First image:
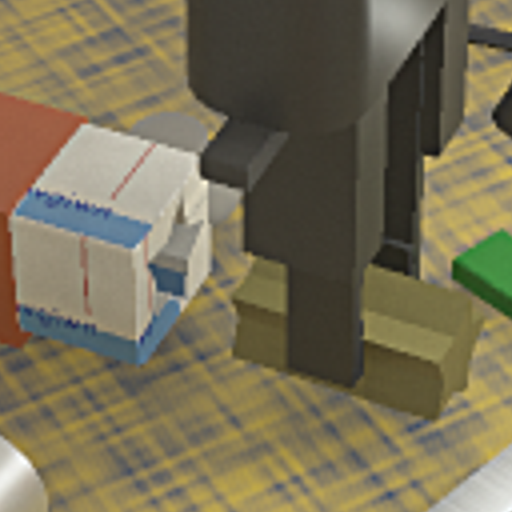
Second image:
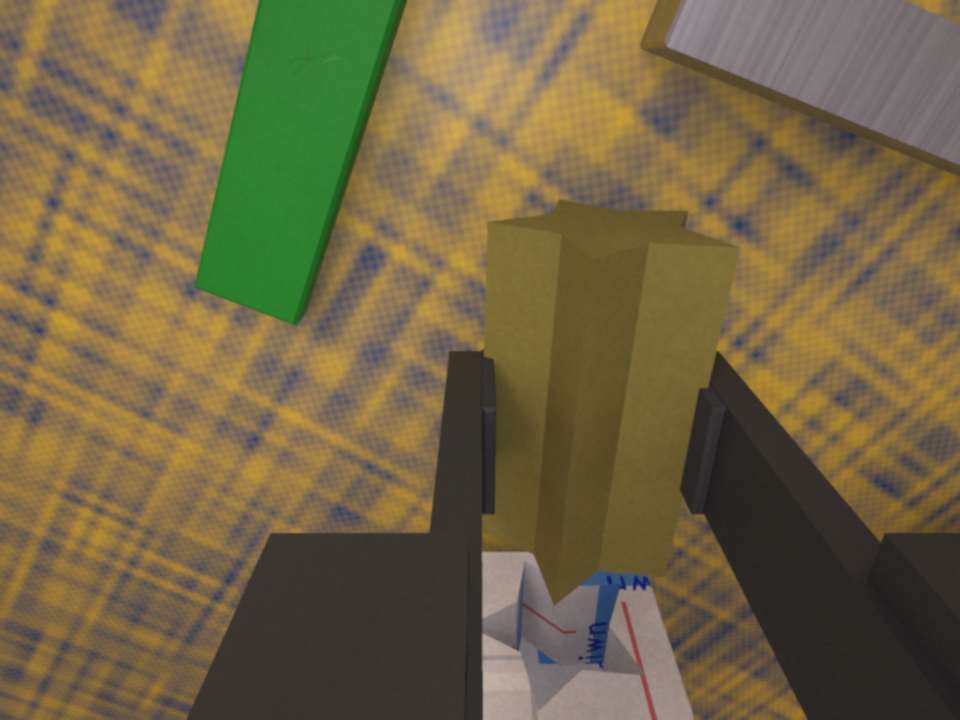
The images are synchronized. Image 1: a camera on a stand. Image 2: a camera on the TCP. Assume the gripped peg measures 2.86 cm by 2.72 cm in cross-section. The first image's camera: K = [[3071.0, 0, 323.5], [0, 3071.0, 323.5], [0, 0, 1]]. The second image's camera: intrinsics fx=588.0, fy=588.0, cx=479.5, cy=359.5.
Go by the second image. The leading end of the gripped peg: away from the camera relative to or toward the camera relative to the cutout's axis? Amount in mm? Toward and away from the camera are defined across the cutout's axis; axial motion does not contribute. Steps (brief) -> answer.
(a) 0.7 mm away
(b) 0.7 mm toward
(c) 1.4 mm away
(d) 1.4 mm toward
The second image: tip at (573, 532), cutout at (559, 625)
The first image: tip at (255, 293), cutout at (173, 262)
Let g be the gap along the axis, d the offset away from the second image's camera, and s the offset to the right in the second image
s ≈ 0.9 mm
In the second image it looks 13.9 mm out along the axis: 0.63 g + 0.77 d = 13.9
In the first image it looks 19.1 mm out along the axis: 0.94 g + 0.19 d - 0.29 s = 19.1
Solving: g = 20.3 mm, d = 1.4 mm
=> c
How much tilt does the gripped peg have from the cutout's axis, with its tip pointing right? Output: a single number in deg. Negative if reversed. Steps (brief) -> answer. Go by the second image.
Tip at (573, 532)
30 mm back along its center line: (594, 365)
If it were straight, that would be at (588, 365)
The difference has a component of 5.1 px right
At about 7.48 px/mm, that's 5.1 / 7.48 = 0.7 mm
Its rear end leans asin(0.7 / 30) = 1° that way, so its tip points left
=> -1
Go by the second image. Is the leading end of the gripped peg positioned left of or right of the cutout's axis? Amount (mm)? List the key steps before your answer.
Tip at (573, 532), cutout at (559, 625)
Gap along the axis ≈ 20.5 mm
Pushed straight in, it lands at (564, 621)
Its miss has a component of 5.3 px right
Scale that way ≈ 5.84 px/mm
Offset = 5.3 / 5.84 = 0.9 mm
=> right, 0.9 mm
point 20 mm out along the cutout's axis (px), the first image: (255, 286)
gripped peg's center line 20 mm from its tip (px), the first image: (337, 319)
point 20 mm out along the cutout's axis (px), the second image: (566, 539)
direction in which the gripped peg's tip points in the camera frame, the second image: [-0.02, 0.89, 0.45]
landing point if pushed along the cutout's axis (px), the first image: (171, 268)
